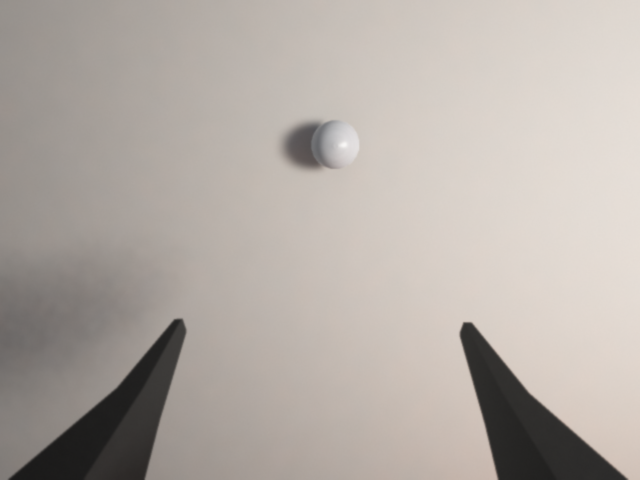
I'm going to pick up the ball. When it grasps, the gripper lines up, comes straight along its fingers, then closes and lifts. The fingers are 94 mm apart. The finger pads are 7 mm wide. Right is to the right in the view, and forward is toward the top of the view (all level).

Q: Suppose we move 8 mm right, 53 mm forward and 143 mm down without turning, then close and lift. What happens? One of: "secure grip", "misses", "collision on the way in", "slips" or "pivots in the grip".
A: secure grip

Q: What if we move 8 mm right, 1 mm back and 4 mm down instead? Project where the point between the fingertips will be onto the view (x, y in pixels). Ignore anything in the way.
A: (344, 321)

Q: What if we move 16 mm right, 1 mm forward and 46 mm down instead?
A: (357, 272)
